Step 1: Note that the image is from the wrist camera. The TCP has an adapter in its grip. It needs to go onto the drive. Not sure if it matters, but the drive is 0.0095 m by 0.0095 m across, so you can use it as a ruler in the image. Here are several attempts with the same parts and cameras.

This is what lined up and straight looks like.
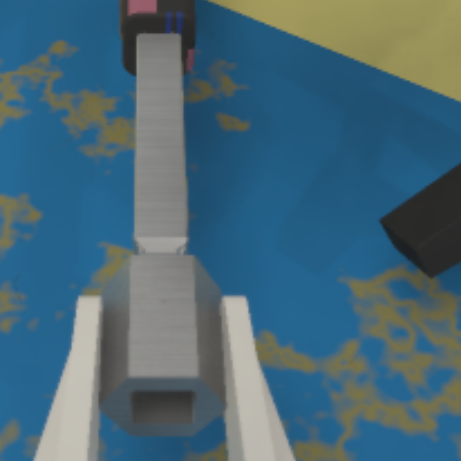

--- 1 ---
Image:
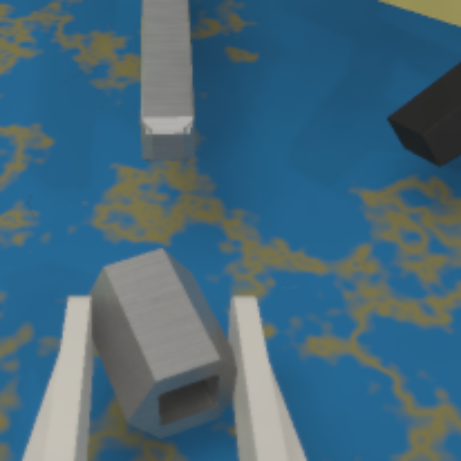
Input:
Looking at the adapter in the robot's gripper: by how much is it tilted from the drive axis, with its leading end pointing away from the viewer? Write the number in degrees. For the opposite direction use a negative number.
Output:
-2
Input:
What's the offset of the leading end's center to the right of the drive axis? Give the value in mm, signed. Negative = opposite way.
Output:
-6
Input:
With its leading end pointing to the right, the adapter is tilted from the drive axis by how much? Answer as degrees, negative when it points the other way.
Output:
-21
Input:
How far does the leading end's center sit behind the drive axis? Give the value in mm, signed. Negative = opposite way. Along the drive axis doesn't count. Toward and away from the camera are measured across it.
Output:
12
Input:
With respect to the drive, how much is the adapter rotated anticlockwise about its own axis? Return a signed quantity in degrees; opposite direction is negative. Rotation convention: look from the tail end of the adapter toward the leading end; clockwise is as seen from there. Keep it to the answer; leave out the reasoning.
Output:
1
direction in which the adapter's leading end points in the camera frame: [-0.35, -0.76, 0.55]

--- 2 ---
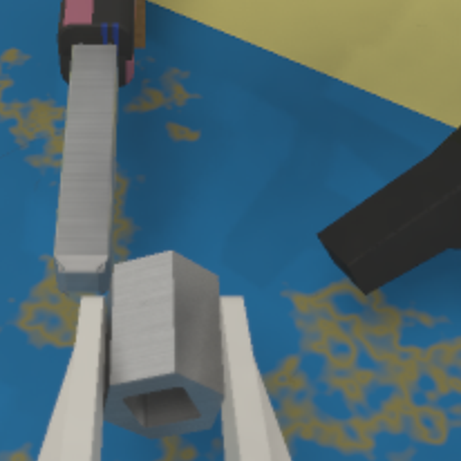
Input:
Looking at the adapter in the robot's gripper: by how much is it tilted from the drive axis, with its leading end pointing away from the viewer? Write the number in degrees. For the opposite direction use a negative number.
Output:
0
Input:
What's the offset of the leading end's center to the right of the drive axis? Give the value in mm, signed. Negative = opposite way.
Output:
14
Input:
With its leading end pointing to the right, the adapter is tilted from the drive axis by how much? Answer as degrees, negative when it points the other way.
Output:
0
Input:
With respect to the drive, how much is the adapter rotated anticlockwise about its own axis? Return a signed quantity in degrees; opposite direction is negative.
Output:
21
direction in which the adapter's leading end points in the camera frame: [0.00, -0.81, 0.59]

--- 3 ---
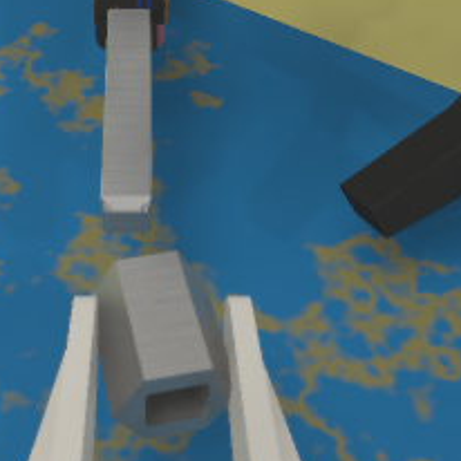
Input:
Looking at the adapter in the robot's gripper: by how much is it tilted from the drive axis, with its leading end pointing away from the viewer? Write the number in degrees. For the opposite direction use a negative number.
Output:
0
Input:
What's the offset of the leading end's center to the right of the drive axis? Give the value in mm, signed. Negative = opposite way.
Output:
4
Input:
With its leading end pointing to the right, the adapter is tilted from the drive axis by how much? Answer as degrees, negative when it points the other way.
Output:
-12
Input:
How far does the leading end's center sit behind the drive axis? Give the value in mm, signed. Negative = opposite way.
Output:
-1
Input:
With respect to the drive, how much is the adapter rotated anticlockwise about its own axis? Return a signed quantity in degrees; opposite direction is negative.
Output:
0
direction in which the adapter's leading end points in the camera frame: [-0.21, -0.80, 0.57]

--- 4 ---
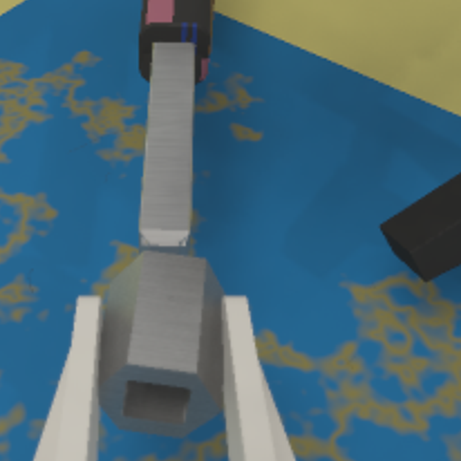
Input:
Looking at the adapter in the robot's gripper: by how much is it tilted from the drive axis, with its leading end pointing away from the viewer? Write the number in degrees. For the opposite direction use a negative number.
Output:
2
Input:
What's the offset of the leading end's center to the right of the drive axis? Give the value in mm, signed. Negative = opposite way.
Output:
1
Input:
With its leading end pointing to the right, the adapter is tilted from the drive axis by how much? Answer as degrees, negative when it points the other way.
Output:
3
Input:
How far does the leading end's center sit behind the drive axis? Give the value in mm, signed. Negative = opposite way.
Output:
-4
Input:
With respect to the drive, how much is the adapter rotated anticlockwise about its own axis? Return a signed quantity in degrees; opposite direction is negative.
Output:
-5
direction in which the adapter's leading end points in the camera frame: [0.10, -0.77, 0.63]

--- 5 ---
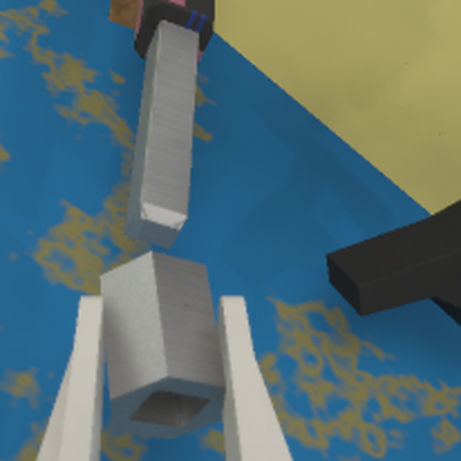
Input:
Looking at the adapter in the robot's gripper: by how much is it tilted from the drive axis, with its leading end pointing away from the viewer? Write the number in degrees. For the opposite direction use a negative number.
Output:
-3
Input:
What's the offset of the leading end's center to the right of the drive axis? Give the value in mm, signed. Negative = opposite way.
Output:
1
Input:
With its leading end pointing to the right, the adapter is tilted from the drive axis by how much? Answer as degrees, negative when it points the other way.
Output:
-10
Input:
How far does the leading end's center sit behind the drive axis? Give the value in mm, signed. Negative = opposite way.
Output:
-3
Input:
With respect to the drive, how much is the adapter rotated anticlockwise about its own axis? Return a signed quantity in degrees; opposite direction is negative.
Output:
-7
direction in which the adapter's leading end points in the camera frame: [-0.10, -0.83, 0.55]

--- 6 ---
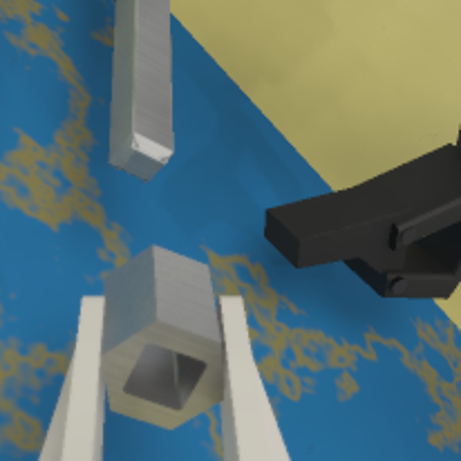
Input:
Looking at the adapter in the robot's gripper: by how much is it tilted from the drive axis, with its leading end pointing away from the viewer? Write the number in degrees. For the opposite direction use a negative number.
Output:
21
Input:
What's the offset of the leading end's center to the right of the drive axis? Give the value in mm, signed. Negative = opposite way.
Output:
3
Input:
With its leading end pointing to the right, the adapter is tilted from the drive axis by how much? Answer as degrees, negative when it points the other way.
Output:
-1
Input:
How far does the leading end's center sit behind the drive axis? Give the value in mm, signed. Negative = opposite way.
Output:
2
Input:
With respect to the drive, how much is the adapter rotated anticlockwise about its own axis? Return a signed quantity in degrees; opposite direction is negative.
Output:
9
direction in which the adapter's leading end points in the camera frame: [-0.02, -0.55, 0.83]

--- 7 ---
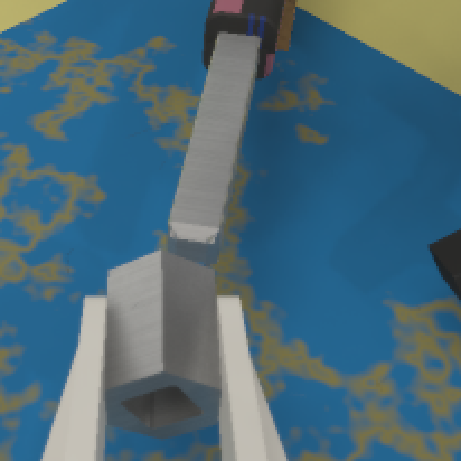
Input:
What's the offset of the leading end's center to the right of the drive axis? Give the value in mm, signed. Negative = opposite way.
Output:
-4
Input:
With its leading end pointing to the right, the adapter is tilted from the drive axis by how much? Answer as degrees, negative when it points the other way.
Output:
-12
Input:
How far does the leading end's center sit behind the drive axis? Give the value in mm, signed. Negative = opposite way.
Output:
0
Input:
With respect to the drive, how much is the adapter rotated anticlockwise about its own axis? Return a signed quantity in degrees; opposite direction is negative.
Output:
31
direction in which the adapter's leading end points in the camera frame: [0.00, -0.81, 0.59]
